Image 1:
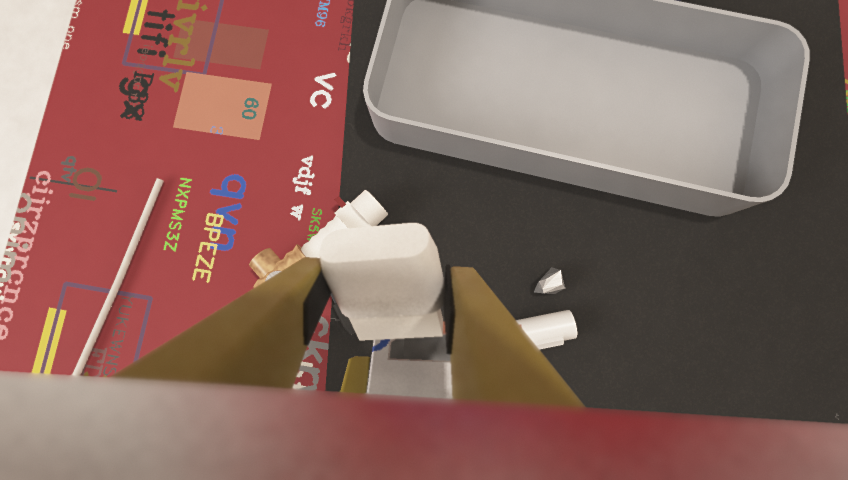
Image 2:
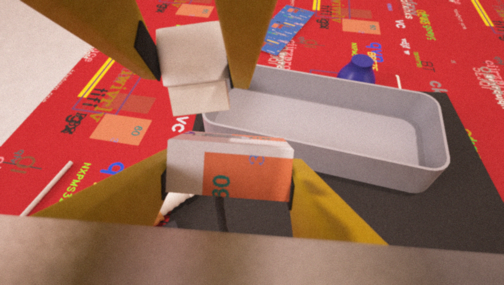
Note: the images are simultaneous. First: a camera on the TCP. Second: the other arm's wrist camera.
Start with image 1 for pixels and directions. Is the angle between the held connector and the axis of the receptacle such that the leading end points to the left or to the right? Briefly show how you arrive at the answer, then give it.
Leading end at (401, 324)
30 mm back along its center line: (376, 249)
If it were straight, that would be at (402, 235)
The difference has a component of 25.4 px to the left
At about 4.42 px/mm, that's 25.4 / 4.42 = 5.7 mm
Its tail end leans asin(5.7 / 30) = 11° that way, so its leading end points to the right
Answer: right

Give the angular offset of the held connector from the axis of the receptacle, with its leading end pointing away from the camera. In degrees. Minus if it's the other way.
+8

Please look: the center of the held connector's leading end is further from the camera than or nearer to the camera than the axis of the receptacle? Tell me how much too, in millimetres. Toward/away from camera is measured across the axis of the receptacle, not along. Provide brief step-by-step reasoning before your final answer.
Image 1: leading end at (401, 324), receptacle at (431, 347)
Image 2: leading end at (203, 111), receptacle at (222, 135)
Let g be the gap along the axis, d the offset away from image 1's camera, and s the offset to the right in image 1
s ≈ -8.2 mm
In image 1 it looks 5.2 mm out along the axis: 0.64 g + 0.77 d + 0.03 s = 5.2
In image 2 it looks 9.3 mm out along the axis: 0.99 g + 0.11 d - 0.01 s = 9.3
Solving: g = 9.4 mm, d = -0.7 mm
Answer: 0.7 mm nearer

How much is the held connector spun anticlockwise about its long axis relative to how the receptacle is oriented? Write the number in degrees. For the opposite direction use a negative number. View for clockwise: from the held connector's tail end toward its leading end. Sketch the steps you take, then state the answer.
Across its leading end, its midline runs from (361, 327) to (443, 322)
Matched to the receptacle, that would run from (361, 328) to (443, 321)
So it's rolled about 2° clockwise
Answer: -2
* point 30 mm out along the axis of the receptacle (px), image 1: (436, 265)
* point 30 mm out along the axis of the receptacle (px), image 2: (227, 60)
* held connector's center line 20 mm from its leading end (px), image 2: (194, 60)
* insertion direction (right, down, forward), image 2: [-0.08, 0.99, 0.13]
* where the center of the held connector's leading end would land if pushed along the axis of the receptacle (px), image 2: (201, 134)
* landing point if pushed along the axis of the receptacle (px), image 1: (401, 347)

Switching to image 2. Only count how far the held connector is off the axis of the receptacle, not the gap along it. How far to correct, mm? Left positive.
-8.2 mm
